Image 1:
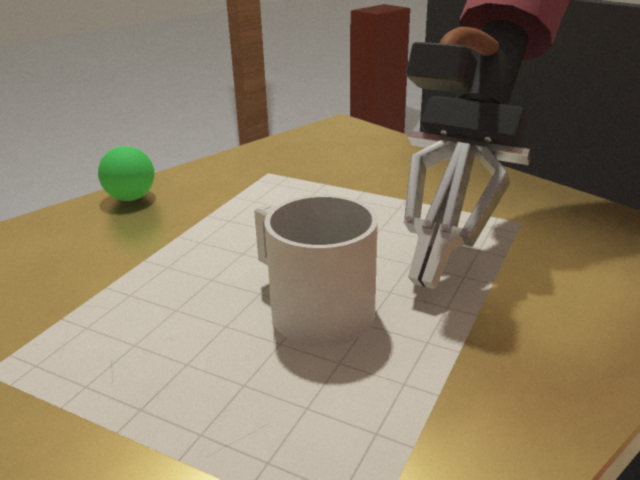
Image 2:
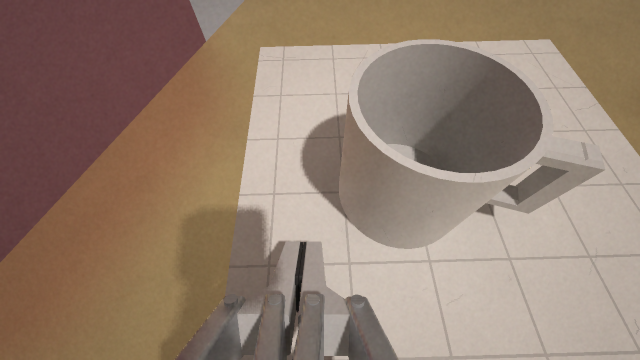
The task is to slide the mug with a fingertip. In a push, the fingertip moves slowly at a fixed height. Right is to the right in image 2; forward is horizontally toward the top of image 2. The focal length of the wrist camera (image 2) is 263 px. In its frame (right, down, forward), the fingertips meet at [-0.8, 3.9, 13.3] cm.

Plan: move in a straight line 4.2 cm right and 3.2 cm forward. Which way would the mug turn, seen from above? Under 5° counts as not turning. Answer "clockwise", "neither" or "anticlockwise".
neither

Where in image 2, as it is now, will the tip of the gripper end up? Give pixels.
[379, 200]
